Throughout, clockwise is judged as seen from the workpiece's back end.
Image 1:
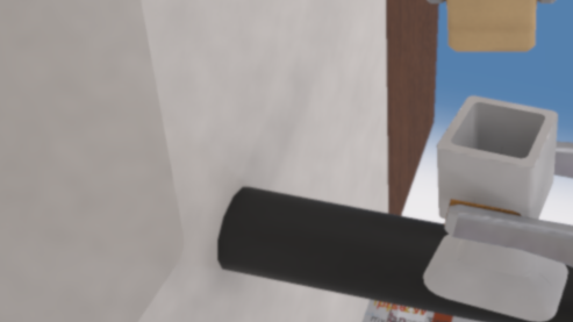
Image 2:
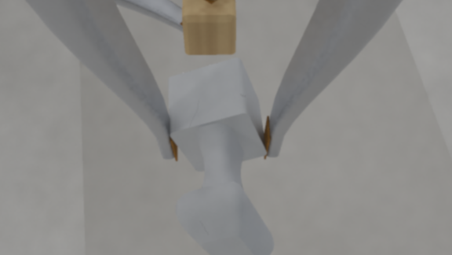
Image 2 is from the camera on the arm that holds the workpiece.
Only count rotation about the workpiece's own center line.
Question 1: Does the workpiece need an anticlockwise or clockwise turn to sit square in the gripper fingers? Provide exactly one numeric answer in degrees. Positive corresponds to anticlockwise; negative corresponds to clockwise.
-18

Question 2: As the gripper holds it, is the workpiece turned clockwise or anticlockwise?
anticlockwise
